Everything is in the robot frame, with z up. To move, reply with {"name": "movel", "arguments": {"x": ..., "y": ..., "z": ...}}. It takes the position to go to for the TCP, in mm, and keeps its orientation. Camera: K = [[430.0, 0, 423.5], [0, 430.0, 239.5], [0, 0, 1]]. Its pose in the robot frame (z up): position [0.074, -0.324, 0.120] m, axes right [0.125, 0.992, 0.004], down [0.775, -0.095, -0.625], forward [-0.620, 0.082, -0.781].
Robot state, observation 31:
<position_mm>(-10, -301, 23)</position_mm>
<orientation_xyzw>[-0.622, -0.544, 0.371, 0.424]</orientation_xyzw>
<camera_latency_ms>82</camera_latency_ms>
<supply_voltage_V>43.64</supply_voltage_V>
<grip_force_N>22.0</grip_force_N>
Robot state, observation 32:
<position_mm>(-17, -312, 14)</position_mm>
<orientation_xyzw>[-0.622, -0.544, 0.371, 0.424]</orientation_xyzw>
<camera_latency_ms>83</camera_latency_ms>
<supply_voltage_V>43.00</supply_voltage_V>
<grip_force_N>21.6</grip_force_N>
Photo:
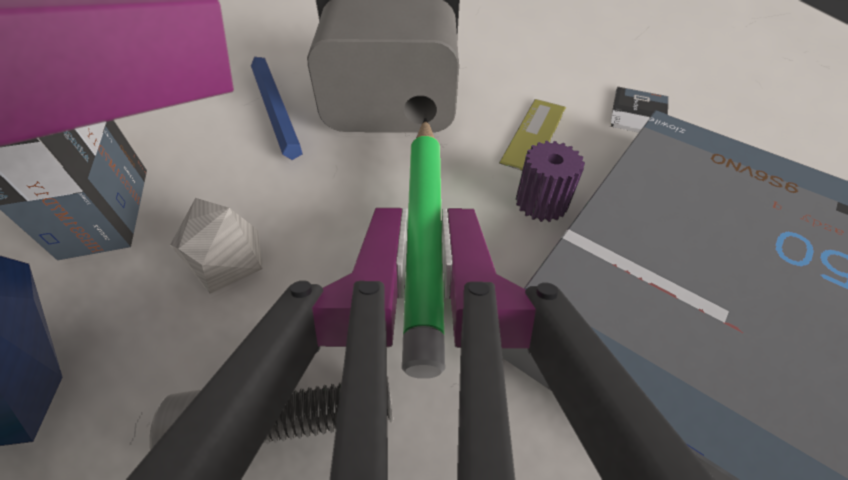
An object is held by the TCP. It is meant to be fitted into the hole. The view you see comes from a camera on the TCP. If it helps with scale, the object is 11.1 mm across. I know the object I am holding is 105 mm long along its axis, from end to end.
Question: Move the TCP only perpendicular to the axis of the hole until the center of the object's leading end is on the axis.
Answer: {"name": "movel", "arguments": {"x": -17, "y": -314, "z": 12}}

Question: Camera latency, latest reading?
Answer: 83 ms
